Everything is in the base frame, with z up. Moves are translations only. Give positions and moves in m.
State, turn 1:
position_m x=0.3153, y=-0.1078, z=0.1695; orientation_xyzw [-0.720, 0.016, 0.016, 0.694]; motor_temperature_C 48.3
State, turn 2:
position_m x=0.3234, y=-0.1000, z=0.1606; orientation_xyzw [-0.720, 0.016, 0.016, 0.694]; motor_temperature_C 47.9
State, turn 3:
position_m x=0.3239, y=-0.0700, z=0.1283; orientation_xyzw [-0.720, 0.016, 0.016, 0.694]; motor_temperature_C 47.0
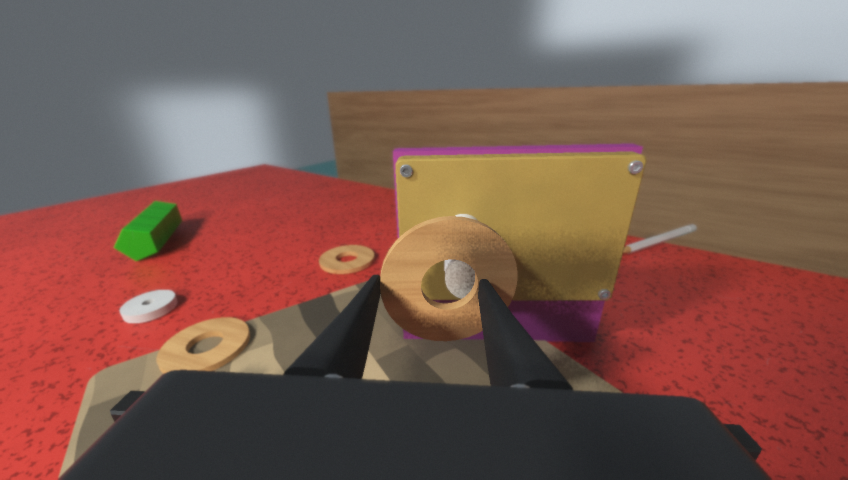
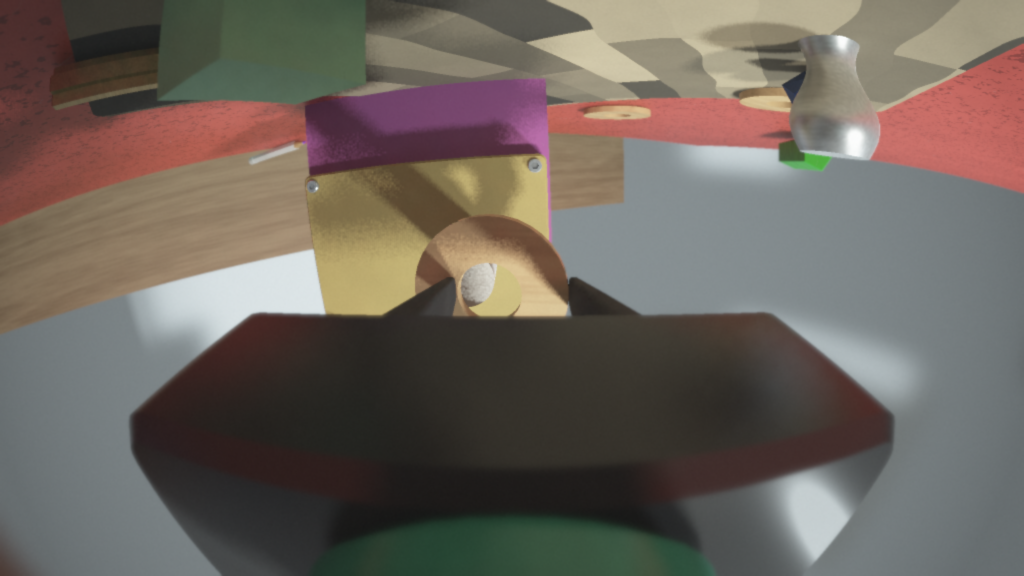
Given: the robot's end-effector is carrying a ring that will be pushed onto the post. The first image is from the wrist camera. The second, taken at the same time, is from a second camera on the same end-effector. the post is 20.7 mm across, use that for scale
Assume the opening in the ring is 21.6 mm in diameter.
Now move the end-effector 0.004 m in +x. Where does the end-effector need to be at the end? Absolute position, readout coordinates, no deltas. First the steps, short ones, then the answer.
Now at x=0.3239, y=-0.0700, z=0.1283
Move by x=0.0040, y=0.0000, z=0.0000
x: 0.3239 + 0.0040 = 0.3279
y: -0.0700 + 0.0000 = -0.0700
z: 0.1283 + 0.0000 = 0.1283
Answer: x=0.3279, y=-0.0700, z=0.1283
